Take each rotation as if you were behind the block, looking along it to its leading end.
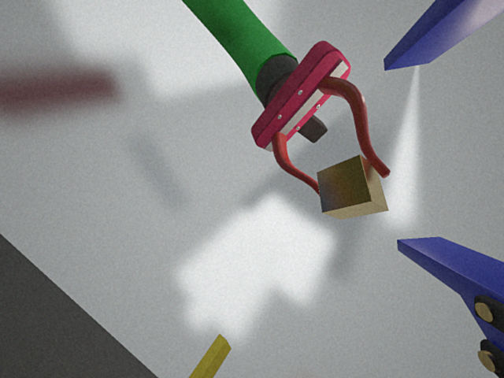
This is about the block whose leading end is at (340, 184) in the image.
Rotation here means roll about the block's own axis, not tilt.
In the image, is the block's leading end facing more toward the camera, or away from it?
Toward
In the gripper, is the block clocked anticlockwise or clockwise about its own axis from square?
Anticlockwise
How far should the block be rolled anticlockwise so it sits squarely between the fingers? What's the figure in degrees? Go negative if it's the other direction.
-18
